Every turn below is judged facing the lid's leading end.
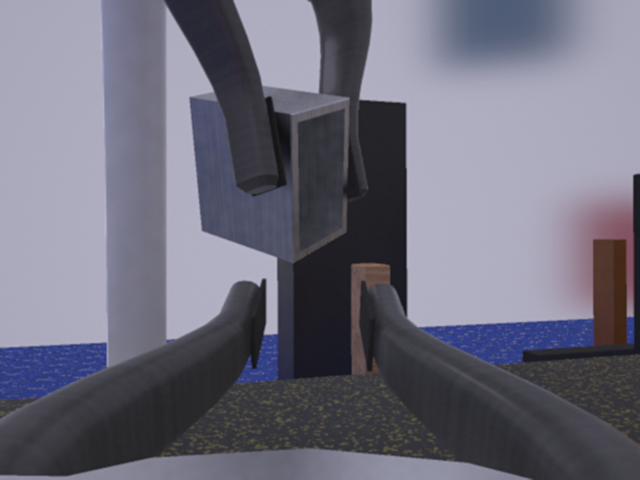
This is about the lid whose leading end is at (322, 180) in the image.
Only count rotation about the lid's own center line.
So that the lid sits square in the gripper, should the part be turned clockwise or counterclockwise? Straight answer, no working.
Clockwise
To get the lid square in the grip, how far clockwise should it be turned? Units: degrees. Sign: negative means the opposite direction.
+20
